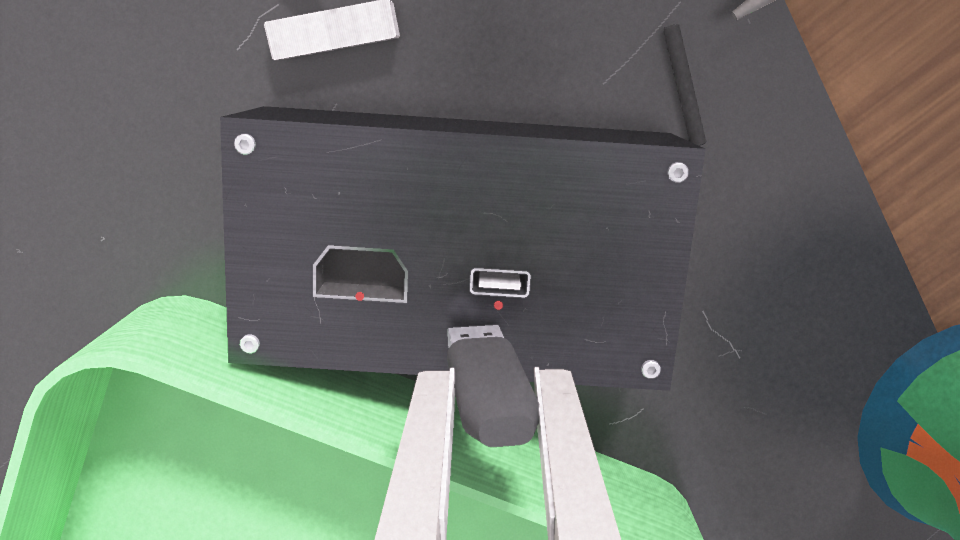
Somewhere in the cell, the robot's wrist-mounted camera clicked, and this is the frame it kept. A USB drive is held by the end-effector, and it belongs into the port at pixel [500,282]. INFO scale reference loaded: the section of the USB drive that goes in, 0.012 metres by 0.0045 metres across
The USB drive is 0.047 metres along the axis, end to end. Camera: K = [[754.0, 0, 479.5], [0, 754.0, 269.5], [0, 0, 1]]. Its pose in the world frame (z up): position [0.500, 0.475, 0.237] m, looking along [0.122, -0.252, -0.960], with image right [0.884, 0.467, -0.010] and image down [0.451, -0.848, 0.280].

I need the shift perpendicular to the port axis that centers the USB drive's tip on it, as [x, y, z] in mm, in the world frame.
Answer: [-0.1, 13.5, 0.0]
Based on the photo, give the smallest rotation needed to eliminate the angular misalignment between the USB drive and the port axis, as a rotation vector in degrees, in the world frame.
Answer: [4, -7, 0]
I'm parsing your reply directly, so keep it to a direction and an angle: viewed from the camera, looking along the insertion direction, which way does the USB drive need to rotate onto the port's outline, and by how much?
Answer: clockwise 5°
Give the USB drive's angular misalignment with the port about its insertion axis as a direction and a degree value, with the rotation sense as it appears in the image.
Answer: anticlockwise 5 deg
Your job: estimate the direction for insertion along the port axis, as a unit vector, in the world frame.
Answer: [0.00, 0.00, -1.00]
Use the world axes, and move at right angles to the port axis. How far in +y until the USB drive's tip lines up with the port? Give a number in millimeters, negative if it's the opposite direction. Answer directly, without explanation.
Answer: 13.5
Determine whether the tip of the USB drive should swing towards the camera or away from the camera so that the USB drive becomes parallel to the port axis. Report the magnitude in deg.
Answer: 0°
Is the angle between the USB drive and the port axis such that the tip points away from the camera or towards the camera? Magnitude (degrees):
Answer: 0°
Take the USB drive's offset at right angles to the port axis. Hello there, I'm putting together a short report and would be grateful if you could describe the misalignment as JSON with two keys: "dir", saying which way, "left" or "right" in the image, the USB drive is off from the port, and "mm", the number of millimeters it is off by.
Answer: {"dir": "left", "mm": 6.2}
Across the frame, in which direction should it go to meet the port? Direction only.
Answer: right
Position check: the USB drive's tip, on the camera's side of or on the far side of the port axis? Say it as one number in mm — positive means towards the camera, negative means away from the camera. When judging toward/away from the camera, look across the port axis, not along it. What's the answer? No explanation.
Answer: -12.0
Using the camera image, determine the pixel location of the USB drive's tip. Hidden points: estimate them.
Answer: (473, 335)
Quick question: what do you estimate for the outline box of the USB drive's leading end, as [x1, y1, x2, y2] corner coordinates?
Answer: [447, 324, 498, 345]
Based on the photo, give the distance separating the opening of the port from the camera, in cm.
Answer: 17.5 cm
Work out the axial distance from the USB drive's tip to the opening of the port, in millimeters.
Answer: 2.7 mm
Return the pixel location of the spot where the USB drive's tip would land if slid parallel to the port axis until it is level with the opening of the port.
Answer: (473, 331)
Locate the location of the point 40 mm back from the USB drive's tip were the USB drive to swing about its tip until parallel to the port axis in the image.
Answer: (469, 414)
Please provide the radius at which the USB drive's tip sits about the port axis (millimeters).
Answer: 13.5 mm
